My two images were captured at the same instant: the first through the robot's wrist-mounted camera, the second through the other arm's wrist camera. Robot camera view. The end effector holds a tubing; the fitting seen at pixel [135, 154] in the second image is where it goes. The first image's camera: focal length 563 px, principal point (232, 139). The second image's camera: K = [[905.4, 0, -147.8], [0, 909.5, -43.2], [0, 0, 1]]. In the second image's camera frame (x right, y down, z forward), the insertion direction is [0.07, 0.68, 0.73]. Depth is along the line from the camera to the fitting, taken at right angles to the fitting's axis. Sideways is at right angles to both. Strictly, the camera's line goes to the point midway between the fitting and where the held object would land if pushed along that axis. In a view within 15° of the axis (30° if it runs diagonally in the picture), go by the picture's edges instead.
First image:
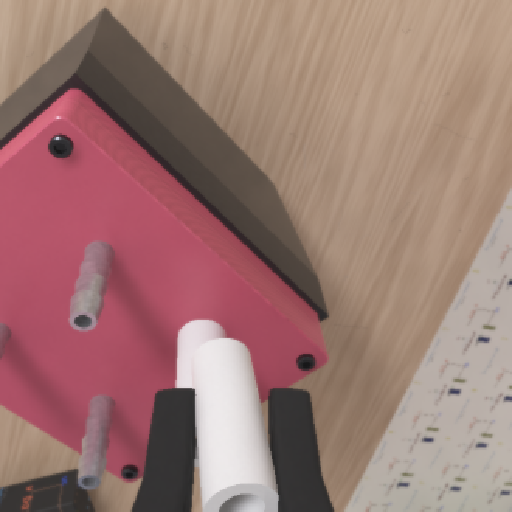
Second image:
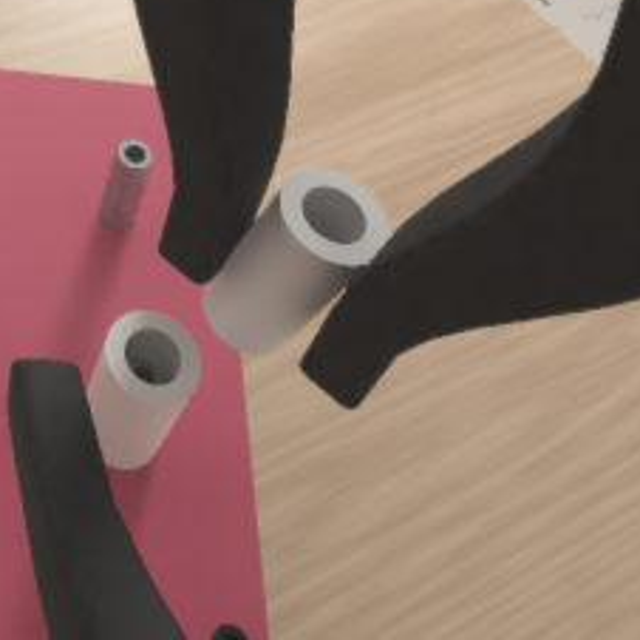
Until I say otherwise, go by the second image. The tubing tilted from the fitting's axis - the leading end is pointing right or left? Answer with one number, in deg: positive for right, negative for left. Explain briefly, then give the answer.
Leading end at (246, 312)
30 mm back along its center line: (328, 220)
If it were straight, that would be at (307, 216)
The difference has a component of 21.8 px right
At about 9.41 px/mm, that's 21.8 / 9.41 = 2.3 mm
Its tail end leans asin(2.3 / 30) = 4° that way, so its leading end points left
Answer: -4
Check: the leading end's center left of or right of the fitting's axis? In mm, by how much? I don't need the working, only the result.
Right, 23.7 mm
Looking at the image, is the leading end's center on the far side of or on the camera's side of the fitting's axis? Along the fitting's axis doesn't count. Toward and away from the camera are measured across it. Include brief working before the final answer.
The second image: leading end at (246, 312), fitting at (135, 154)
The first image: leading end at (220, 360), fitting at (83, 321)
Let g be the gap along the axis, d the offset away from the second image's camera, and s the offset to the right in the second image
s ≈ 23.7 mm
In the second image it looks -16.4 mm out along the axis: 0.54 g + 0.83 d - 0.11 s = -16.4
In the first image it looks 2.9 mm out along the axis: 0.71 g - 0.59 d - 0.39 s = 2.9
Solving: g = 2.1 mm, d = -18.0 mm
Answer: Camera's side
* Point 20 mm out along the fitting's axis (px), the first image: (62, 406)
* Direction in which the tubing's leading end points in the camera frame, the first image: [-0.13, -0.40, 0.91]
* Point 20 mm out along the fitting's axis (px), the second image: (155, 86)
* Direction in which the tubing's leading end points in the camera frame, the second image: [-0.01, 0.66, 0.75]
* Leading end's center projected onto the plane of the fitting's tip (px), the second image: (242, 318)
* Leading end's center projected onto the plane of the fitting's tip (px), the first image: (220, 351)
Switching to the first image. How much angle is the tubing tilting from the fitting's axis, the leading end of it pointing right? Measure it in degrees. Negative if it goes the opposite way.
-3
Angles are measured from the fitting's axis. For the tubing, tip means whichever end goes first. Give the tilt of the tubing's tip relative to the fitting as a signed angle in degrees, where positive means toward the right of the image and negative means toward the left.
-3°
